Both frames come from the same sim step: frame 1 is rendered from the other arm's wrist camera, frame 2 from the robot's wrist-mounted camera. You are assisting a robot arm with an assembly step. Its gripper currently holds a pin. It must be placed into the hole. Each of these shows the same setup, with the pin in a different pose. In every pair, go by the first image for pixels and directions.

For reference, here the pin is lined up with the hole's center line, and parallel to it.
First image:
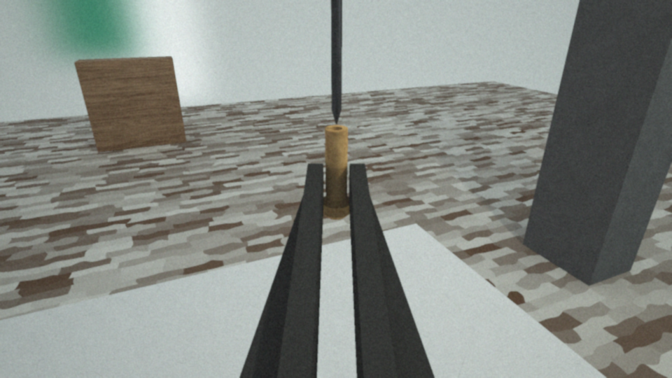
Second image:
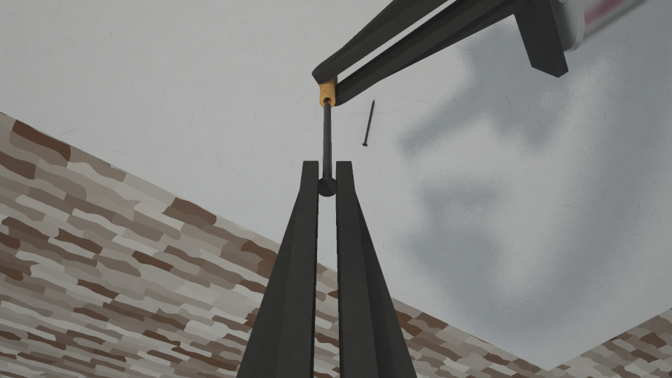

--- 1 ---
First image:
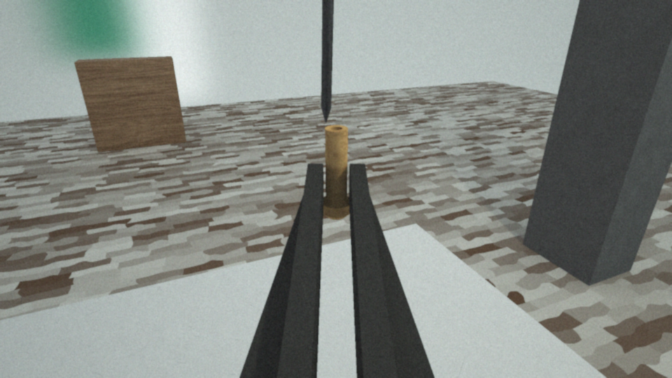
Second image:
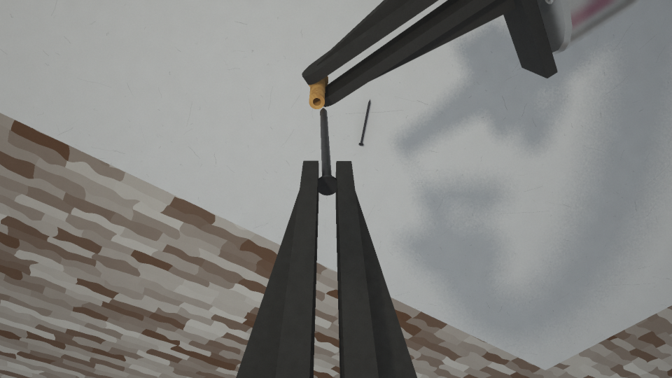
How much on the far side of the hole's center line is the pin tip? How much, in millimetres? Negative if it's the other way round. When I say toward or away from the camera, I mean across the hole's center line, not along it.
-1
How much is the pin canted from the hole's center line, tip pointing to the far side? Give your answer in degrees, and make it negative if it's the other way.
3
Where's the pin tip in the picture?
(325, 122)
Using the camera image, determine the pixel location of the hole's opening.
(336, 128)

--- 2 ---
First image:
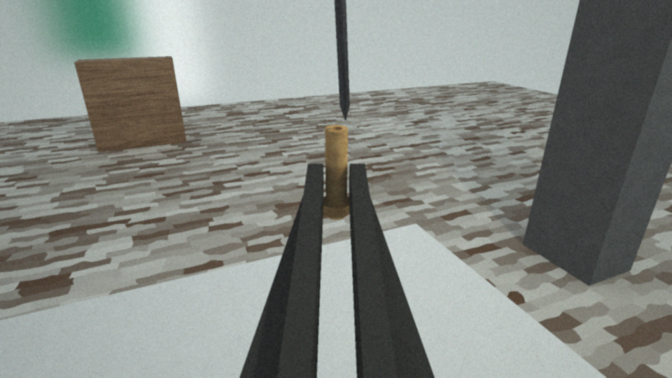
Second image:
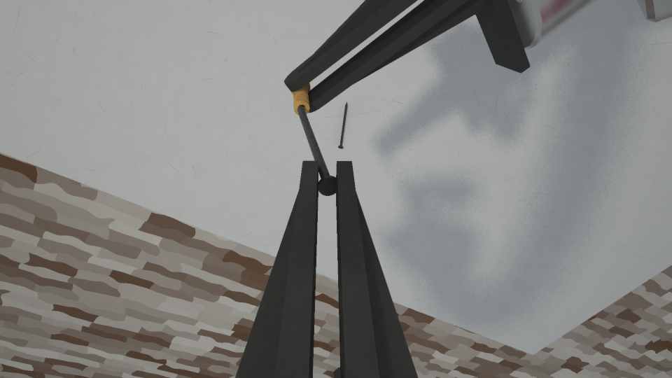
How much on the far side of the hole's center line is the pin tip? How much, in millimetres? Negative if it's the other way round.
0
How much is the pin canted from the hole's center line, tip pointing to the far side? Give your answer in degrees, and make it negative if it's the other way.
6
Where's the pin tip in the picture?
(345, 120)
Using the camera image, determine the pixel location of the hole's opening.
(336, 128)

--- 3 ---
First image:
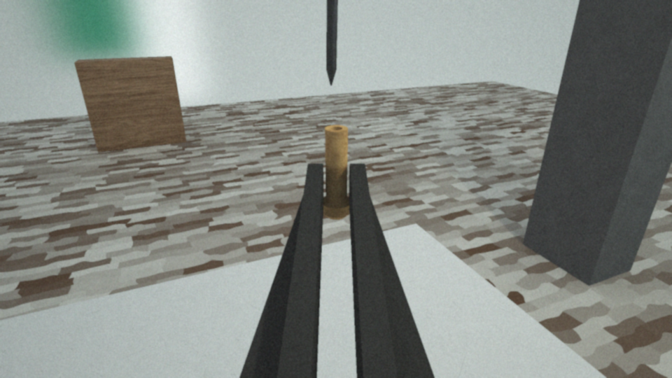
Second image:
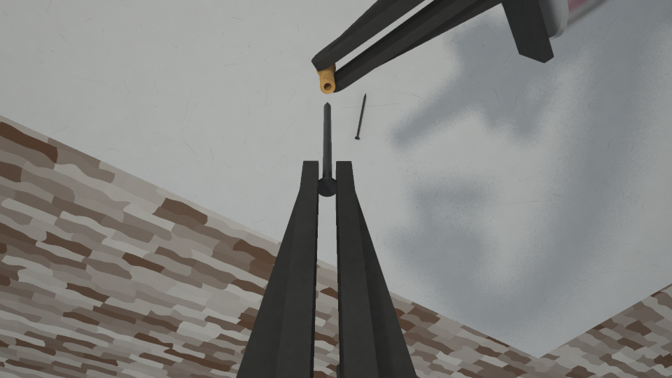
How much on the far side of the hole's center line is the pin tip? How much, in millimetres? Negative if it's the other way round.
2
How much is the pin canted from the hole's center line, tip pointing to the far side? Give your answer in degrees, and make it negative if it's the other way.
-2
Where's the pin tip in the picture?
(331, 85)
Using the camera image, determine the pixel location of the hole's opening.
(336, 128)

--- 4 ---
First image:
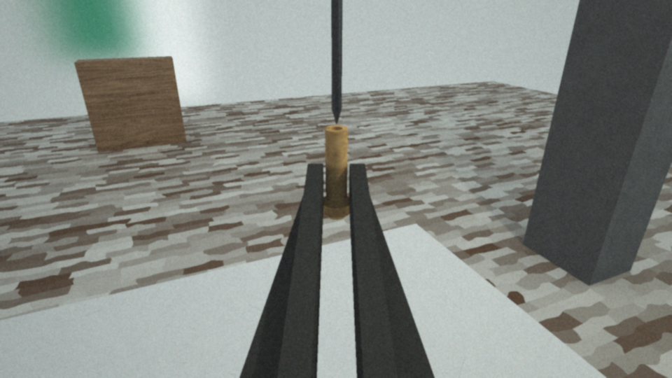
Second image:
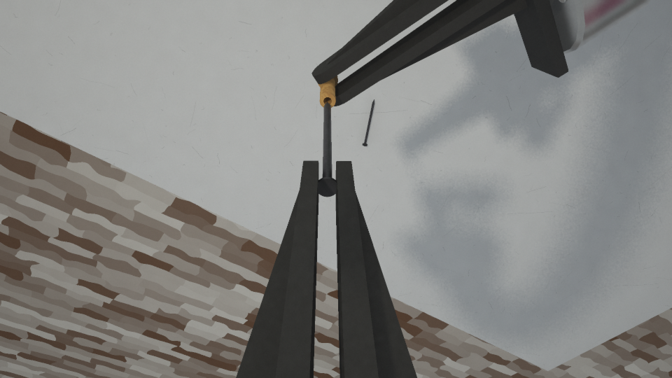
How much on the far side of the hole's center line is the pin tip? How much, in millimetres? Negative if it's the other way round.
0
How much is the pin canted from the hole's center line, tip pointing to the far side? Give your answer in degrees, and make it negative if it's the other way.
0
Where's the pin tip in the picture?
(336, 123)
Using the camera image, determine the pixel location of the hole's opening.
(336, 128)

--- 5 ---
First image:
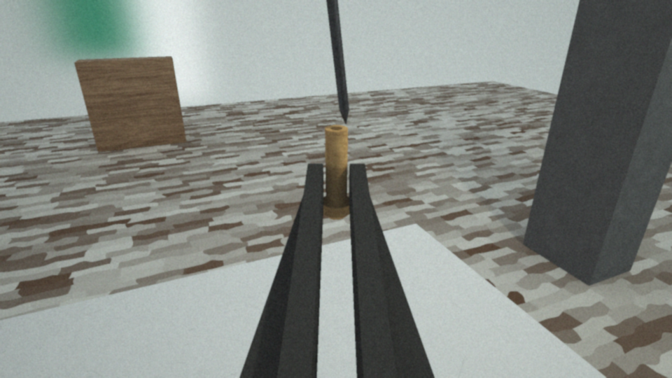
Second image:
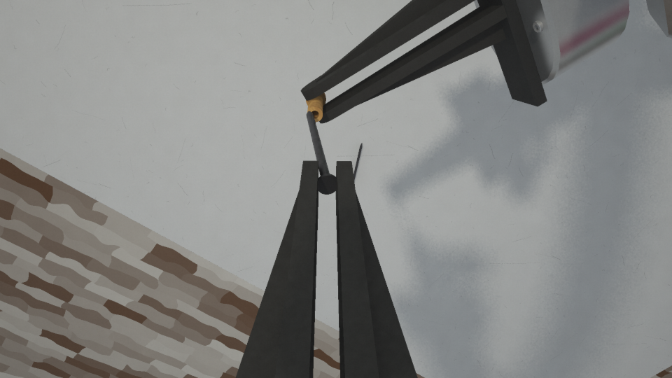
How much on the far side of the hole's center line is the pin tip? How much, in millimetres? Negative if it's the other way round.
1
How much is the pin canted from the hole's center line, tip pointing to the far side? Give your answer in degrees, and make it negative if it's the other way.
4
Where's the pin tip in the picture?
(345, 123)
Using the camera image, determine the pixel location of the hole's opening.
(336, 128)
